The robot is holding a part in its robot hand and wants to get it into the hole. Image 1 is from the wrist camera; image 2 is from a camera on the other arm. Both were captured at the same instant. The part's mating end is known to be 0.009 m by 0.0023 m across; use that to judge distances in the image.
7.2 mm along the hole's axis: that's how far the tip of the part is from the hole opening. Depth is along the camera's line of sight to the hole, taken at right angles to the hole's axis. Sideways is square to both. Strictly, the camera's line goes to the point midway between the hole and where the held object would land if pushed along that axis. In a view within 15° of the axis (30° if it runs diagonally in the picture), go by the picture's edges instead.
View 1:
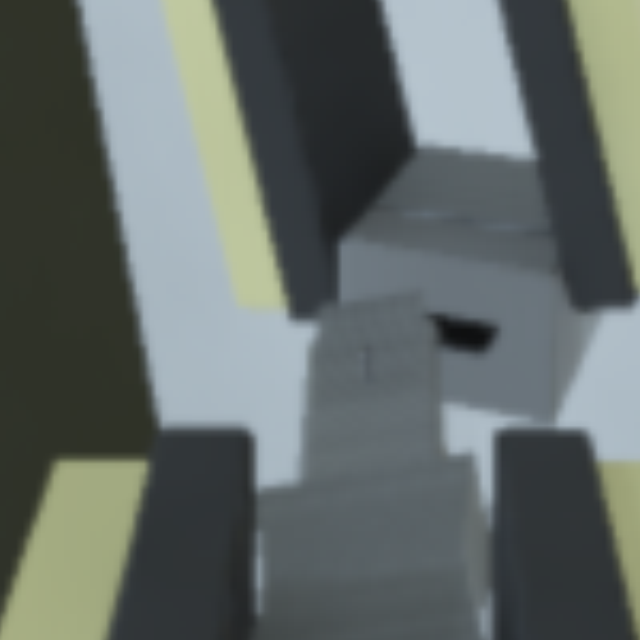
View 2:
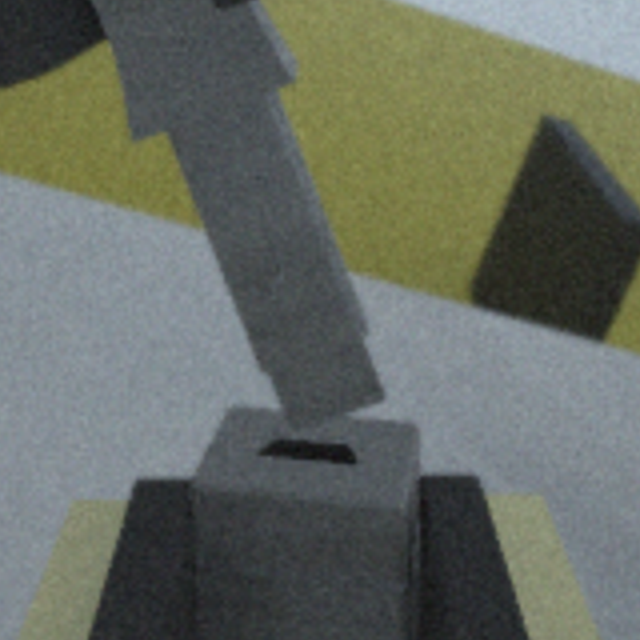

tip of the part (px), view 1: [373, 310]
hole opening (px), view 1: [444, 331]
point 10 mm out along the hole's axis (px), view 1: [407, 391]
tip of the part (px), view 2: [339, 410]
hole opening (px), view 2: [309, 450]
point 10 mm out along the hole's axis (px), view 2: [306, 350]
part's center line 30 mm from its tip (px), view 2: [217, 99]
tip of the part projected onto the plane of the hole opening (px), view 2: [341, 486]
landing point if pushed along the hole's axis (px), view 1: [401, 271]
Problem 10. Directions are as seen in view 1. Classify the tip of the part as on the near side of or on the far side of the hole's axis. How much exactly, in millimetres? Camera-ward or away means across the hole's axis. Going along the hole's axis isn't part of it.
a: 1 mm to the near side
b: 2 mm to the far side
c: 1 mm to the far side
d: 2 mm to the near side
d
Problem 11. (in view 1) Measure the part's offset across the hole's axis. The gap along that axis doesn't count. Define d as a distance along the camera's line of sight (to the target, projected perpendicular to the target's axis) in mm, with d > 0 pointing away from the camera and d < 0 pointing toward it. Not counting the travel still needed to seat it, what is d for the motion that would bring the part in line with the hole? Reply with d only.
2
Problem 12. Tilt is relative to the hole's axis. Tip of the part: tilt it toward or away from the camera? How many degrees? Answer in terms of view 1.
Toward, 12°
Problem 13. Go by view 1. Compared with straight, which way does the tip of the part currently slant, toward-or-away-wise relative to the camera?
Away from the camera
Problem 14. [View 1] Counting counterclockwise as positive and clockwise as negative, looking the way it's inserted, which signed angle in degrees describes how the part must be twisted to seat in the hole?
-10°
